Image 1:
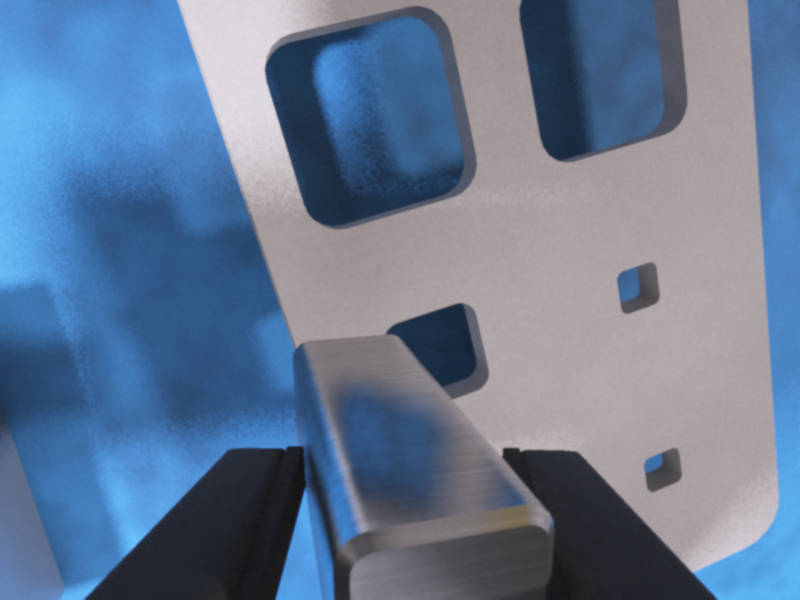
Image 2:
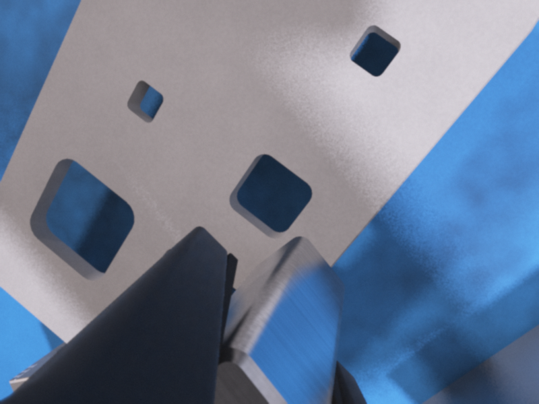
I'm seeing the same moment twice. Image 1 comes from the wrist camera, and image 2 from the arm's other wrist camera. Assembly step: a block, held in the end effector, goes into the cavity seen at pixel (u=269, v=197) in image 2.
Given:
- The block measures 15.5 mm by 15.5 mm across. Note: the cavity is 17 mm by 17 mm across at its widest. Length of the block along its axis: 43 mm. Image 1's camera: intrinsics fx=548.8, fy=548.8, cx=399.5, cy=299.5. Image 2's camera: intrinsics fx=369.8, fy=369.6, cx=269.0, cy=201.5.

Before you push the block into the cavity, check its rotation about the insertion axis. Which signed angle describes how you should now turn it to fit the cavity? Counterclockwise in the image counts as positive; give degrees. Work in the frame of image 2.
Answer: +14°
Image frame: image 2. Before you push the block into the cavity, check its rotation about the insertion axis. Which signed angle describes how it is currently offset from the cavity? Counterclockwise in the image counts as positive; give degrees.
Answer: -14°
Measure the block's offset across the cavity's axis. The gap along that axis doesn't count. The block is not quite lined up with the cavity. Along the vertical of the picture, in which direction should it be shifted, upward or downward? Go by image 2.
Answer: Upward
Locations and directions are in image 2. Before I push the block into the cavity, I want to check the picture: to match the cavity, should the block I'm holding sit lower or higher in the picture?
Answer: higher
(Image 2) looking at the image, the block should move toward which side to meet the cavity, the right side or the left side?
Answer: the left side
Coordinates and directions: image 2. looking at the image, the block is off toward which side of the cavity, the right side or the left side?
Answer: the right side
